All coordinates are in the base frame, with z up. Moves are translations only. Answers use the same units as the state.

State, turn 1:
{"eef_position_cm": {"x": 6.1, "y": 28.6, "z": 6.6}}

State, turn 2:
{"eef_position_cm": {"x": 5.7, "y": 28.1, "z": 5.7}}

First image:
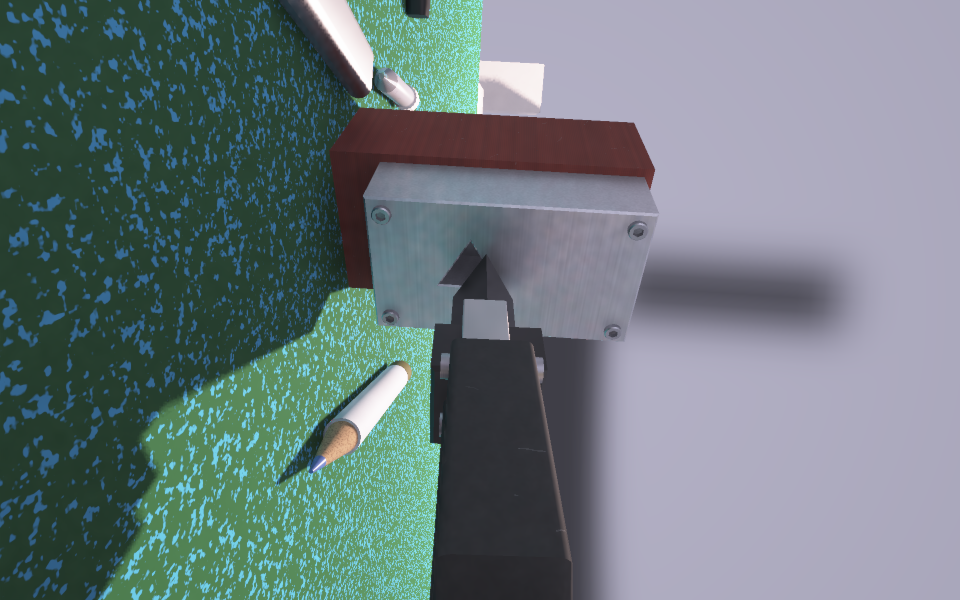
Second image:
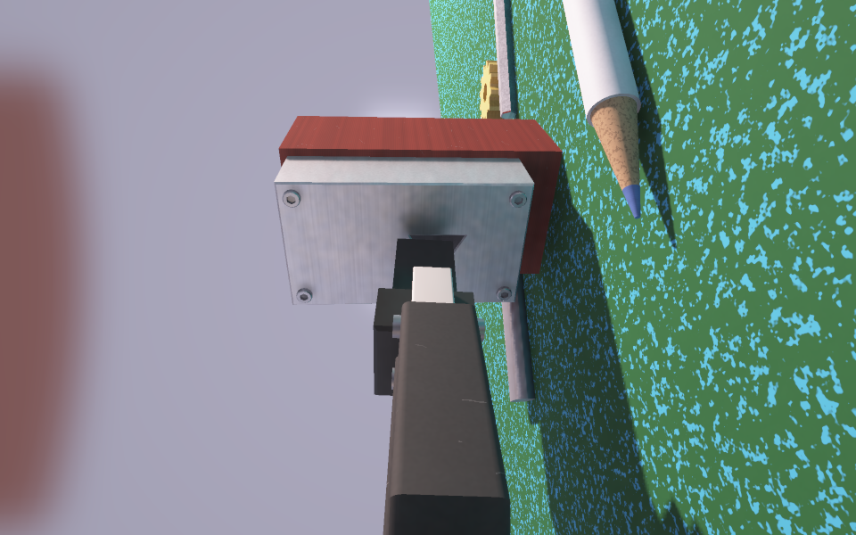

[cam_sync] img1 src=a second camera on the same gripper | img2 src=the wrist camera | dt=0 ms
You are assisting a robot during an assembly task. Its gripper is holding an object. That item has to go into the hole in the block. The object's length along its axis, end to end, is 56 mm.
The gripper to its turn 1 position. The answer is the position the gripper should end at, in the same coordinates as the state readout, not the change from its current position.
{"x": 6.1, "y": 28.6, "z": 6.6}
